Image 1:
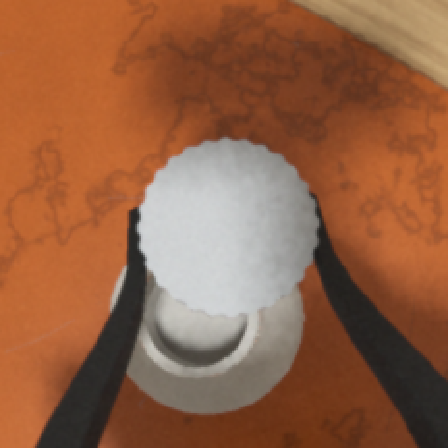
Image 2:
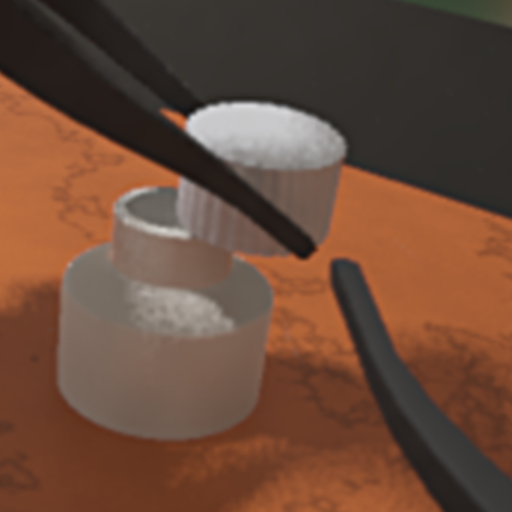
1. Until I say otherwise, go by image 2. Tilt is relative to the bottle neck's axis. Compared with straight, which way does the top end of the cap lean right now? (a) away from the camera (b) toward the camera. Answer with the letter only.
b
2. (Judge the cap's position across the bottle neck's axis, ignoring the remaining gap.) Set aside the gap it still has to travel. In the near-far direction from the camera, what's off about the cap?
It's too near the camera.
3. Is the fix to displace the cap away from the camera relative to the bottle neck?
Yes
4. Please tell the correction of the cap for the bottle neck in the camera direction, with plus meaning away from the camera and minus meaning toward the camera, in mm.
+3.5 mm
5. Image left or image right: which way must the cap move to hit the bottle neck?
Image left
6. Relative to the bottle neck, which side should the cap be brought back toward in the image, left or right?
Left
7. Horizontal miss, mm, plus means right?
15.9 mm
